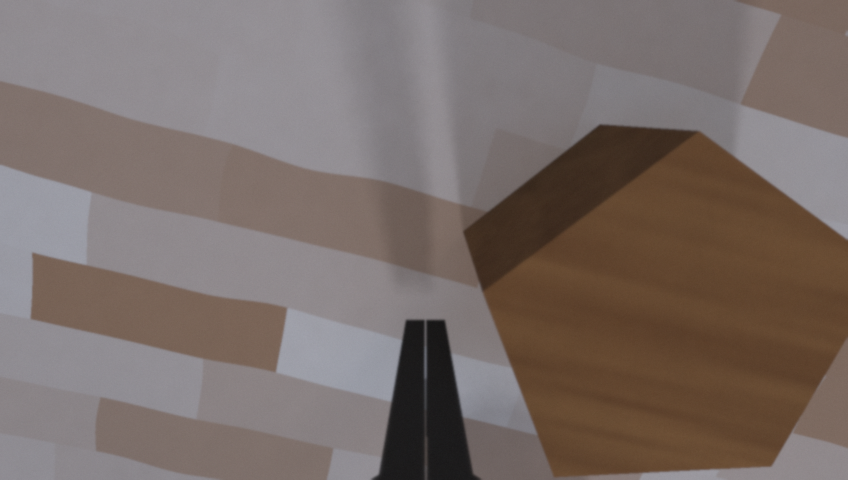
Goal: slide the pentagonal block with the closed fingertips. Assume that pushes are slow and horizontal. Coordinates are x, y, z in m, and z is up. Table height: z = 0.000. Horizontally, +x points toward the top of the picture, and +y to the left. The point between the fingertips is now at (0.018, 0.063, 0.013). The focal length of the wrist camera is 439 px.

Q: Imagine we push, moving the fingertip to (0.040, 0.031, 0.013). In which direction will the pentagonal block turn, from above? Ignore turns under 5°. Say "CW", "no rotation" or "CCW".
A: CW
